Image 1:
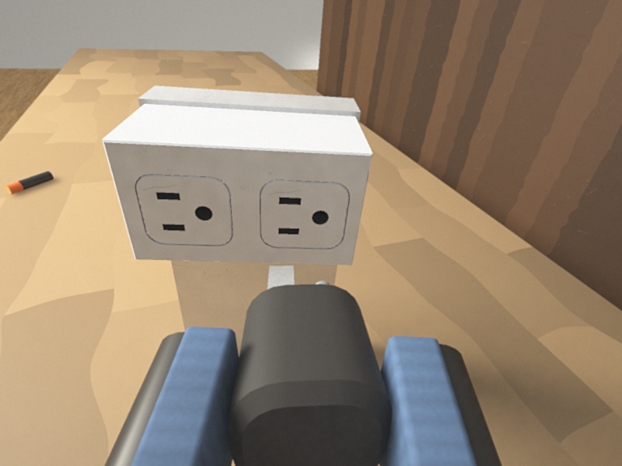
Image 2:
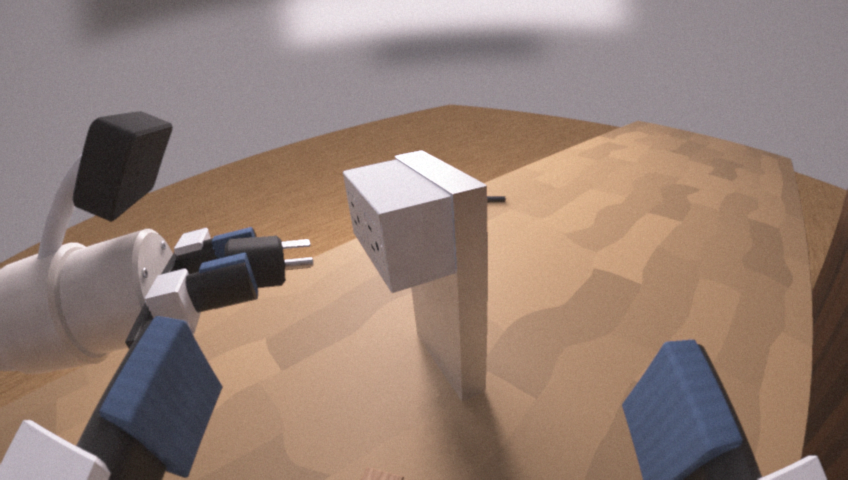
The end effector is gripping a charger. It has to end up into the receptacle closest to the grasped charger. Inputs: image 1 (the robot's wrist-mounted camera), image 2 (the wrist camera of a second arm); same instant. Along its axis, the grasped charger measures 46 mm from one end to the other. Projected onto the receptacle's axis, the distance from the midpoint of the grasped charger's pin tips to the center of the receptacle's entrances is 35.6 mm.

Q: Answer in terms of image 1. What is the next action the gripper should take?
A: Tilt the charger's back end 11 degrees away from the camera, pivoting on its tip. Roll it 3 degrees clockwise, as seen from its back end. Shift the charger 0.19 cm right. Then slide it straight in.
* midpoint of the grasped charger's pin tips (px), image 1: [300, 287]
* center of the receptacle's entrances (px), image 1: [303, 217]
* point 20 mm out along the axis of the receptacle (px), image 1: [305, 252]
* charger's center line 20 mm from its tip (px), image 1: [304, 336]
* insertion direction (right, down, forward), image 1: [-0.05, -0.58, 0.81]
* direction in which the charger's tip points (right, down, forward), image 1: [-0.06, -0.41, 0.91]
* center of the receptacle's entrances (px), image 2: [374, 241]
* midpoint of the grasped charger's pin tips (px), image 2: [311, 257]
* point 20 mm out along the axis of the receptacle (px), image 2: [339, 251]
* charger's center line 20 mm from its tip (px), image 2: [275, 260]
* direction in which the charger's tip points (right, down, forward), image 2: [0.91, -0.08, 0.41]
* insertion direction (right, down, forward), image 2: [0.91, -0.26, 0.32]
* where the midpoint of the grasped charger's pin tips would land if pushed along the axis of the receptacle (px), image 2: [373, 240]
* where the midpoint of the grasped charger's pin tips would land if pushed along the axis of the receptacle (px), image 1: [298, 217]
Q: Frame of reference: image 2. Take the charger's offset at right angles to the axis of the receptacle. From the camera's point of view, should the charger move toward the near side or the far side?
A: Toward the near side.
